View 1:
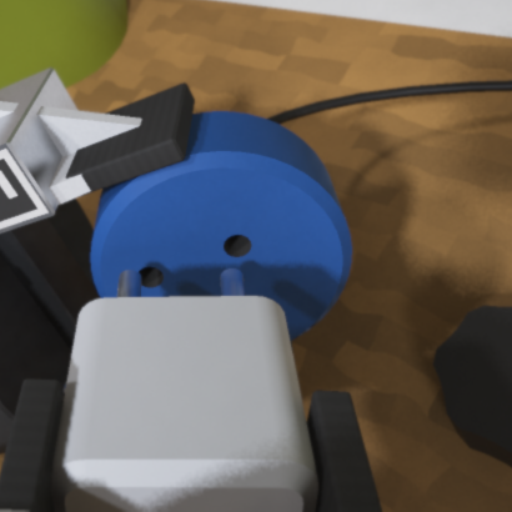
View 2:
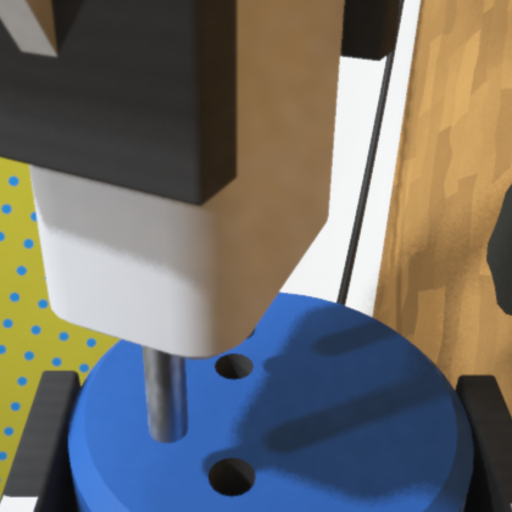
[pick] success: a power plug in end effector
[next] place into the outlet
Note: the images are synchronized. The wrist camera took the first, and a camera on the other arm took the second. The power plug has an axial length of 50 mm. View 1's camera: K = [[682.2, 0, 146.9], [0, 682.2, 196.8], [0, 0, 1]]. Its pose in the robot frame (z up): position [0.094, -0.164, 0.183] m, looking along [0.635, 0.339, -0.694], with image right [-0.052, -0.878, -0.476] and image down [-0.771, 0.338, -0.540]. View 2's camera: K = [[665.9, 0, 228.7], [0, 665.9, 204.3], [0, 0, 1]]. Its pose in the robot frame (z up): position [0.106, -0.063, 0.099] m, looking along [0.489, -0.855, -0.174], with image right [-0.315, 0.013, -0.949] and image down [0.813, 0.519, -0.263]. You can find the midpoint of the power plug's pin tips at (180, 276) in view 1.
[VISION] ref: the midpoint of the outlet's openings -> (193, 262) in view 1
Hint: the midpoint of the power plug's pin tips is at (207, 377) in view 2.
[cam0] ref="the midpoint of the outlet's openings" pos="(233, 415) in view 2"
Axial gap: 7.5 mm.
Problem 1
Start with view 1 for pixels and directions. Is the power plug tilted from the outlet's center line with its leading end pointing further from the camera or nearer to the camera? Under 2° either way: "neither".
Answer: neither
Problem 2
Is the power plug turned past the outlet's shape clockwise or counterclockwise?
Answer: clockwise
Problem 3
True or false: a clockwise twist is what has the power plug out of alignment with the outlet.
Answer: True
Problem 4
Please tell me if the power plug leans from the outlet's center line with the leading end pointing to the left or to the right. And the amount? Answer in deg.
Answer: Left, 0.2°
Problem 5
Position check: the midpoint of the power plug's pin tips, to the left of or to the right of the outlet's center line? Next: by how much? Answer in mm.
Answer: Left, 2.4 mm
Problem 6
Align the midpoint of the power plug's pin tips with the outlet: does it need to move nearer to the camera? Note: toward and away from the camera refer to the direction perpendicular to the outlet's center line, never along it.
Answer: No
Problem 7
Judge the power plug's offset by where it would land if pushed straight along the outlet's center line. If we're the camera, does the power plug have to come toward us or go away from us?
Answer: away from us
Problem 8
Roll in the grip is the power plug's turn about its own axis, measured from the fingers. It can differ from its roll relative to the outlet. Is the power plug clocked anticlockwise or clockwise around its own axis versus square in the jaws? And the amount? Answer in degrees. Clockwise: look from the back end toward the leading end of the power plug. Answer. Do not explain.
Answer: Anticlockwise, 3.4°
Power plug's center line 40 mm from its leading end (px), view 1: (182, 458)
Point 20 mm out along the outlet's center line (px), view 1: (195, 332)
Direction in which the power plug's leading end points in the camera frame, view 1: [0.03, -0.53, 0.85]
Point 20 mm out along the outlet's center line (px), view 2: (232, 285)
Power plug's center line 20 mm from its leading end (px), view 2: (203, 234)
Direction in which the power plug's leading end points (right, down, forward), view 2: [0.00, 0.89, 0.45]
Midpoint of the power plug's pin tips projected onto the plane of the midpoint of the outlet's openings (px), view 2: (208, 423)
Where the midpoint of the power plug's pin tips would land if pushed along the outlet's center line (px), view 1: (180, 252)
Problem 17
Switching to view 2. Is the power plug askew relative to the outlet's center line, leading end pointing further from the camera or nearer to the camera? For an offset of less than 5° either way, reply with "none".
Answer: none
